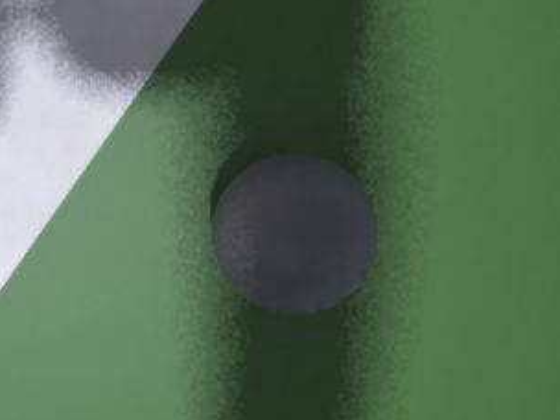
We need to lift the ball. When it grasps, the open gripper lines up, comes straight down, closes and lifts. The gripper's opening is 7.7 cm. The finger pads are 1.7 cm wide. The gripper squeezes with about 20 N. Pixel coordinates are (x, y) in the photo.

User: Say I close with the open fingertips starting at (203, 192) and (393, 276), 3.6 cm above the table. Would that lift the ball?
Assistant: Yes
